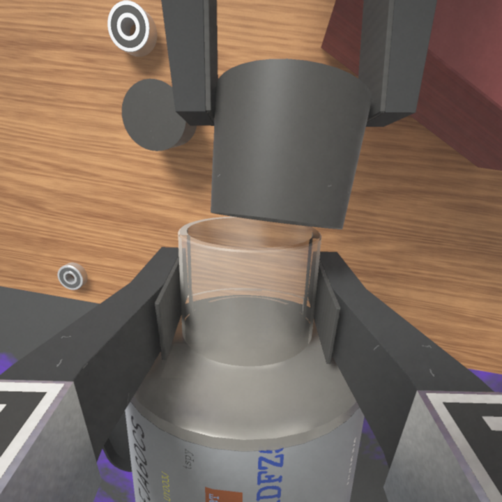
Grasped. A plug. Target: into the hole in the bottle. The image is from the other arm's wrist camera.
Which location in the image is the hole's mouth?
x=250, y=229

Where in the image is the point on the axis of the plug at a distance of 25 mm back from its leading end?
x=289, y=116

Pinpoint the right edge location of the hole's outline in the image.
x=312, y=232

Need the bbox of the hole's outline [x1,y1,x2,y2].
[186, 217, 312, 247]

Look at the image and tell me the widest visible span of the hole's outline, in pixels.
126 px

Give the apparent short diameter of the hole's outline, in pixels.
30 px

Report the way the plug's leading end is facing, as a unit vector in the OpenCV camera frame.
[-0.13, 0.99, 0.08]

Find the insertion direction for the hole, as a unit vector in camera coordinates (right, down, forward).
[-0.03, 0.95, 0.30]

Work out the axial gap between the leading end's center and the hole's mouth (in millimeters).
4.6 mm

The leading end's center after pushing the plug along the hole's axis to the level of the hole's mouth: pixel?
x=274, y=239

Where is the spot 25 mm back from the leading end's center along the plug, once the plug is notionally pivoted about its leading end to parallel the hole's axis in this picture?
x=281, y=109

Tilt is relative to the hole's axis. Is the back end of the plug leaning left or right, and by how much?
Right, 5°

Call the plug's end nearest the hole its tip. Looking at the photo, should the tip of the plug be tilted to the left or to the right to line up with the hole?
To the right.

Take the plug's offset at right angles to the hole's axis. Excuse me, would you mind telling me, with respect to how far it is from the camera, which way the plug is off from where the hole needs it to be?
Too near the camera

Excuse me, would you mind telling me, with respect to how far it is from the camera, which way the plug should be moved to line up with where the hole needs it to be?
Farther from the camera

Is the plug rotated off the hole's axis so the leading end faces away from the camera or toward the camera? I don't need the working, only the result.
toward
